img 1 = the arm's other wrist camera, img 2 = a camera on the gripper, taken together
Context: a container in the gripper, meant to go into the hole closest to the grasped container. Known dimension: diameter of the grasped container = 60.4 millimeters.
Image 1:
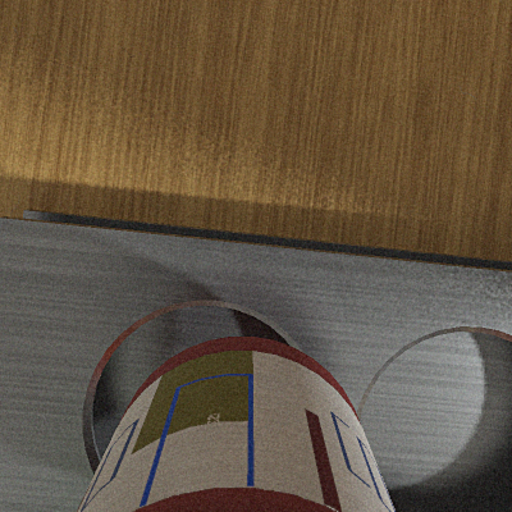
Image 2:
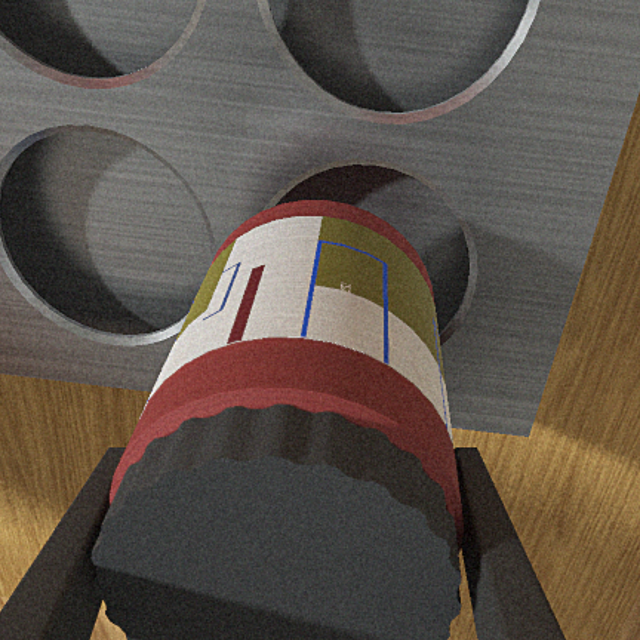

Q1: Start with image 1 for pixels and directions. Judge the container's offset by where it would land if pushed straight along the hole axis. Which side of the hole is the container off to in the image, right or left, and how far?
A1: Right, 10 mm
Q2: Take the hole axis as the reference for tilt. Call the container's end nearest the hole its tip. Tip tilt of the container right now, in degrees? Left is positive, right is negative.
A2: -2°
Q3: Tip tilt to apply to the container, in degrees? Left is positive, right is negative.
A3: +2°
